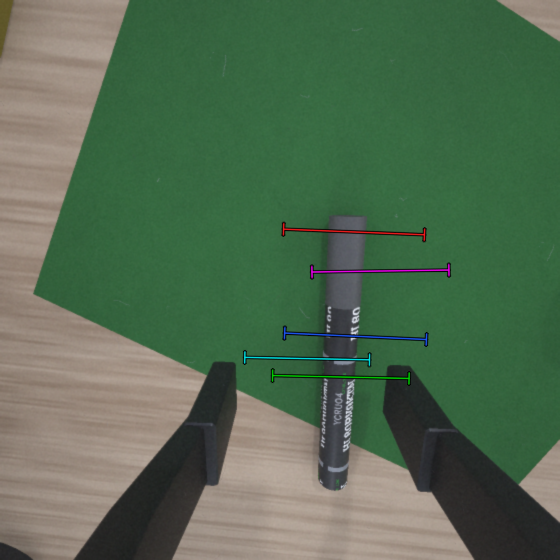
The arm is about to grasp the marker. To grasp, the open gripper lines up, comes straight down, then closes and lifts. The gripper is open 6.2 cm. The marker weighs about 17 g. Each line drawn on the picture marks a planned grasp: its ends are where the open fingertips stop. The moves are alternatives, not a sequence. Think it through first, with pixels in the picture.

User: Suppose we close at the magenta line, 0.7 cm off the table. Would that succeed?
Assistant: Open fingertips: [311, 272] and [448, 270]
Way in: clear.
The fingers overlap it by 1.0 cm from their tips.
Width at the pads: 1.8 cm
Once gripped, the pads press on it head-on.
Weight: about 17 g
Center of mass: [339, 361], 4.4 cm horizontally from the middle of where it's gripped
The pads can hold that.
Answer: Yes.

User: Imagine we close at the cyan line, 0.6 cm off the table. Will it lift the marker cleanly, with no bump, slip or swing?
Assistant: Open fingertips: [244, 357] and [369, 359]
Way in: clear.
The fingers overlap it by 1.0 cm from their tips.
Width at the pads: 1.5 cm
Once gripped, the pads press on it head-on.
Weight: about 17 g
Center of mass: [339, 361], 0.0 cm horizontally from the middle of where it's gripped
The pads can hold that.
Answer: Yes.

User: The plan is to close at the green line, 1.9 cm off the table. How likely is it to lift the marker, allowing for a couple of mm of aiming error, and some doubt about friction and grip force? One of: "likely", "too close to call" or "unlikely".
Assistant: Open fingertips: [272, 375] and [409, 378]
Way in: clear.
Between the pads: nothing. They close 0.3 cm short of it.
Answer: unlikely

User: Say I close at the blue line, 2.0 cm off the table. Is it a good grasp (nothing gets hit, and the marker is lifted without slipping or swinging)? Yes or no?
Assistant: Open fingertips: [284, 333] and [426, 339]
Way in: clear.
Between the pads: nothing. They close 0.3 cm short of it.
Answer: No
